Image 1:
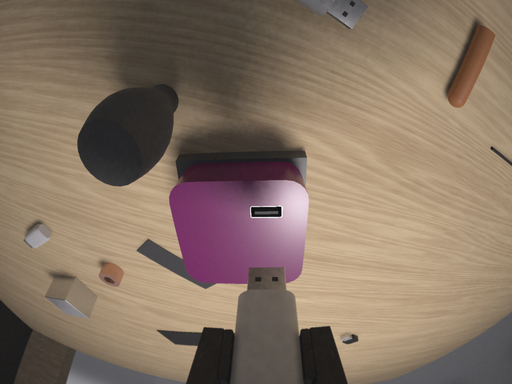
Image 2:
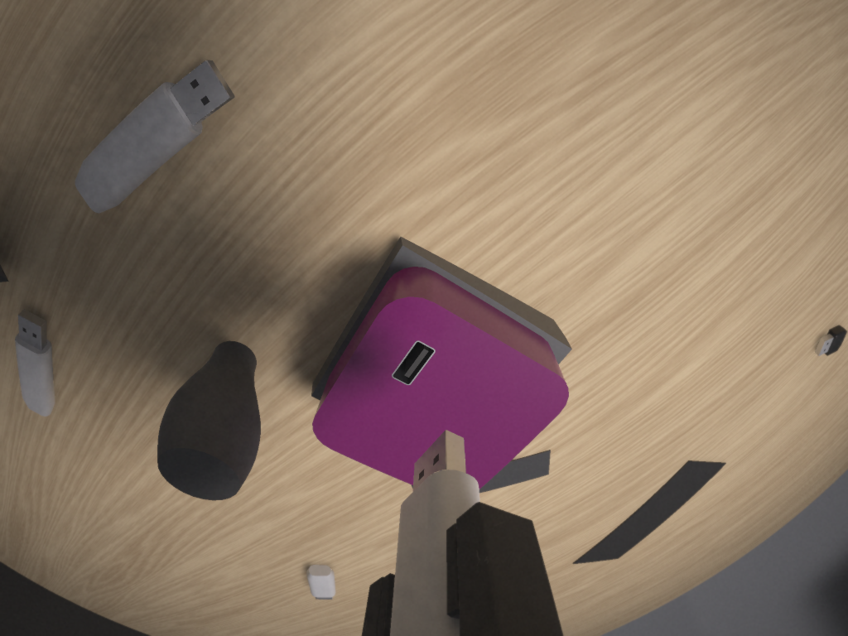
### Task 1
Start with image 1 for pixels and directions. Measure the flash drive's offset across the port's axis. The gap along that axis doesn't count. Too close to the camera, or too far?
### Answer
Too far.

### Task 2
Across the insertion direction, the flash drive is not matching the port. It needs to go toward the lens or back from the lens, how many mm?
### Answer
Toward the lens, 8 mm.

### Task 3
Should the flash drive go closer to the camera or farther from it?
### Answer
Closer
